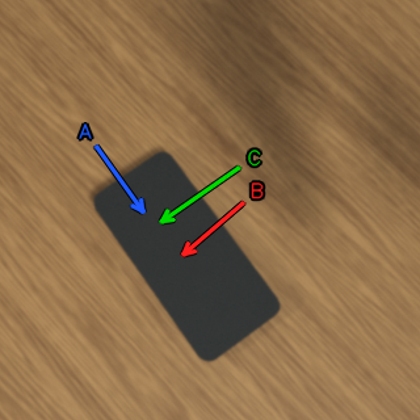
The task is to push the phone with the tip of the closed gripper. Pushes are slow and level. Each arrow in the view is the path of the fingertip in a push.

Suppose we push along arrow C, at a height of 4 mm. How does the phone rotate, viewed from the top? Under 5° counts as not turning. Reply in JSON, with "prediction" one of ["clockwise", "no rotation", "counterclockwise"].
{"prediction": "counterclockwise"}
